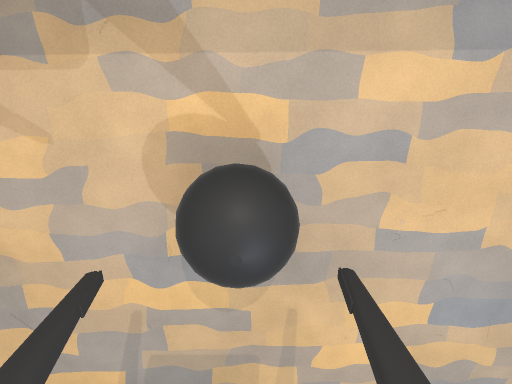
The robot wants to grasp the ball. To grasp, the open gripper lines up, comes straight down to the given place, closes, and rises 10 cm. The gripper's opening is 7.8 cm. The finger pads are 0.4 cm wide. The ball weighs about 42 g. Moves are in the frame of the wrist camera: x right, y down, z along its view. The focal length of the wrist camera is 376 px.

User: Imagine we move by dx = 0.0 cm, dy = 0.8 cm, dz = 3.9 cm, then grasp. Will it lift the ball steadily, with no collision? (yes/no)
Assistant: no

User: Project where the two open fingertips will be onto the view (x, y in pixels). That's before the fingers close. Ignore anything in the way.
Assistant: (139, 273) and (318, 271)

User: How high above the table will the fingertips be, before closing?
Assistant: 2.8 cm
